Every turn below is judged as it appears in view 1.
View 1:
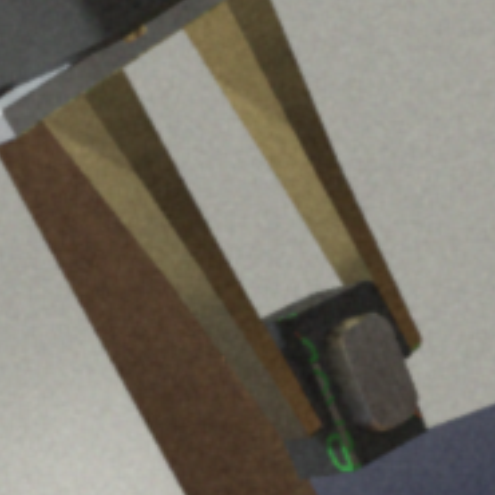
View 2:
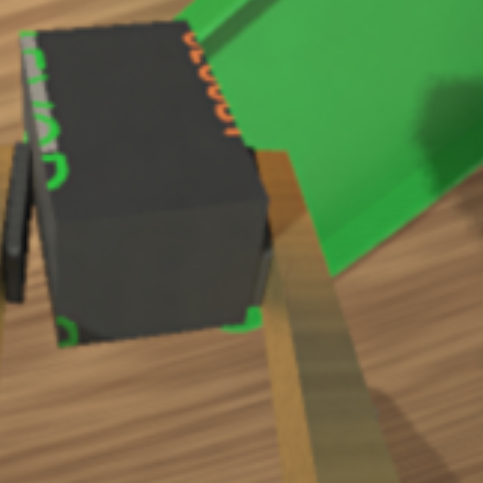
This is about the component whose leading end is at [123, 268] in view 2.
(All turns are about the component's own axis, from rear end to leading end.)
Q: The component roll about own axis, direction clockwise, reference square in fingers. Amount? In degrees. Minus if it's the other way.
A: 10
